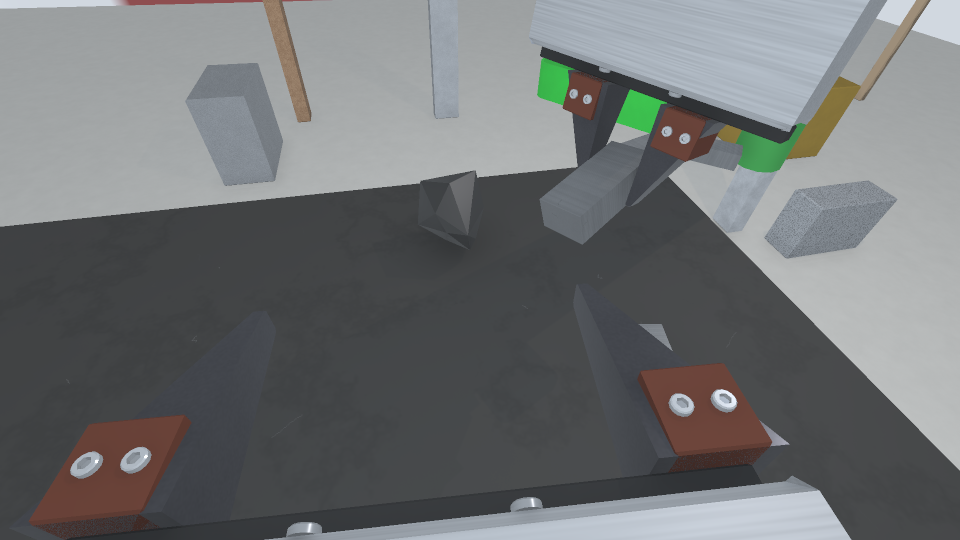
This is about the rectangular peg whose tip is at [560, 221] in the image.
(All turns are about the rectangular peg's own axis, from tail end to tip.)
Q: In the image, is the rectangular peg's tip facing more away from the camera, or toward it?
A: Toward

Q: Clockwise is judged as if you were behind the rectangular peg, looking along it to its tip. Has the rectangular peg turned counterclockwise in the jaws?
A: No

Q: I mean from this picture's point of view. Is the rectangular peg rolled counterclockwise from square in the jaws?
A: Yes
